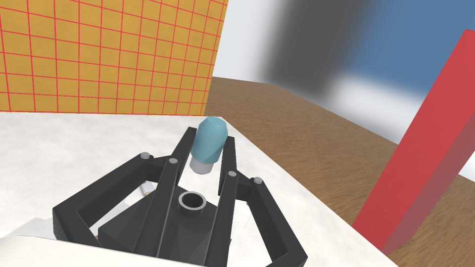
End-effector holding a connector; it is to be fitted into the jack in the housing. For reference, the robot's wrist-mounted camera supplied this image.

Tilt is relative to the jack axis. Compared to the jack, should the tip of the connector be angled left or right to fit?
Right.
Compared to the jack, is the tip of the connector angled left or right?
Left.
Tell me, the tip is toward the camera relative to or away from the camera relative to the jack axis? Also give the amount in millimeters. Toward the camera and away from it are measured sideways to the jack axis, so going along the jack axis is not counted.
Toward, 3.8 mm
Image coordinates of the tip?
(199, 169)
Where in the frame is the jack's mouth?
(192, 200)
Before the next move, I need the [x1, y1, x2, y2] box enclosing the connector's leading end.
[191, 165, 207, 174]
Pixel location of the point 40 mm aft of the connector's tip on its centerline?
(215, 125)
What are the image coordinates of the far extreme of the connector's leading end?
(200, 165)
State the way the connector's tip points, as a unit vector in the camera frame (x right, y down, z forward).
[-0.34, 0.87, 0.36]
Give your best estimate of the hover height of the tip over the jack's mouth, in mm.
33.9 mm
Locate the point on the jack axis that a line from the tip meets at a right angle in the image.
(200, 167)
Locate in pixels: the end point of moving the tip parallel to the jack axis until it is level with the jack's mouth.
(191, 203)
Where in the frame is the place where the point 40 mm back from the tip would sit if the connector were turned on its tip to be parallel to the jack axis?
(210, 124)
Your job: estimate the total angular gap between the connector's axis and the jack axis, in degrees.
5 degrees
